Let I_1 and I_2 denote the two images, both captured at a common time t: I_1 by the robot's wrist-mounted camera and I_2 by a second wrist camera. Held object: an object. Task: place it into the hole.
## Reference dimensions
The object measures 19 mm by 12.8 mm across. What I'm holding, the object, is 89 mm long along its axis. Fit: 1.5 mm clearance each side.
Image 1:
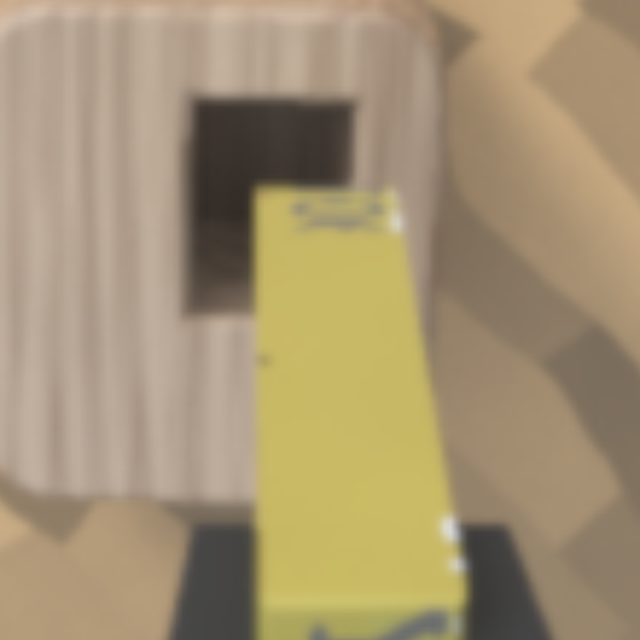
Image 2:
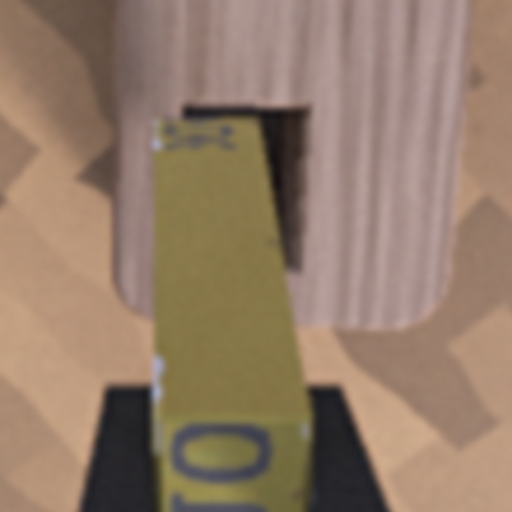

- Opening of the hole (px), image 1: (270, 213)
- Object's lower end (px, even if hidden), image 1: (324, 286)
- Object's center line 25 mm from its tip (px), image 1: (331, 380)
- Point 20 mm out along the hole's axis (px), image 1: (272, 278)
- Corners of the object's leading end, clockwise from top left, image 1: (262, 194), (388, 194), (384, 376), (261, 376)
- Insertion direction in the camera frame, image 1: [0.00, -0.40, 0.91]
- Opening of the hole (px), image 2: (239, 189)
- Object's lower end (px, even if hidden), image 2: (204, 190)
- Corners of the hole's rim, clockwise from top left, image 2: (181, 105), (304, 108), (295, 269), (176, 266)
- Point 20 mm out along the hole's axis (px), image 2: (246, 240)
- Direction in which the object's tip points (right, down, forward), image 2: [0.00, -0.40, 0.91]
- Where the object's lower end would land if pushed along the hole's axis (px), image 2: (202, 162)
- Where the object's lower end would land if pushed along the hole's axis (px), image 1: (321, 248)

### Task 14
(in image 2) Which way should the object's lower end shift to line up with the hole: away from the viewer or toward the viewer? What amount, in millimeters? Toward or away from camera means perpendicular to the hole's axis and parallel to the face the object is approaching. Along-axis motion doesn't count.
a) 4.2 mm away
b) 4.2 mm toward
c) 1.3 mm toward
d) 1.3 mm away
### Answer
a

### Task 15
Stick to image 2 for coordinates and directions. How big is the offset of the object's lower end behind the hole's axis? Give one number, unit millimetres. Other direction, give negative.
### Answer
-4.2

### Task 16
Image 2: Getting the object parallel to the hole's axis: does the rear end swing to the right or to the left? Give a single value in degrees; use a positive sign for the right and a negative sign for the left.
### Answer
0

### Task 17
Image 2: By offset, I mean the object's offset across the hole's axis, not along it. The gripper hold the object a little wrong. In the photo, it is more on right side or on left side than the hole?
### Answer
Left side

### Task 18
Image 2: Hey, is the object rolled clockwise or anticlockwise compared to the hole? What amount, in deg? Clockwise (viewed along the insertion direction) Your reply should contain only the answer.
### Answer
1 degree anticlockwise

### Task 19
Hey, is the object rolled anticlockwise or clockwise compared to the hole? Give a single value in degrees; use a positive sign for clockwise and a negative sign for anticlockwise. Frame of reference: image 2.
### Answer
-1
